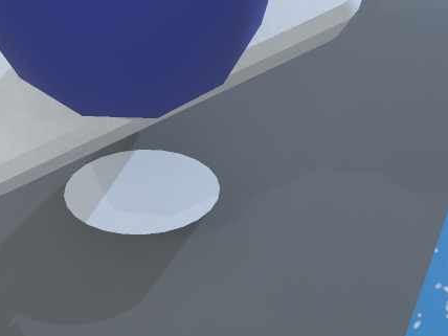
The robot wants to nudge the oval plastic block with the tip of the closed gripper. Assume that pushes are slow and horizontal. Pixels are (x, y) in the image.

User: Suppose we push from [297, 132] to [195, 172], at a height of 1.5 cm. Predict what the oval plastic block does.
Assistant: It slides along with almost no turn.
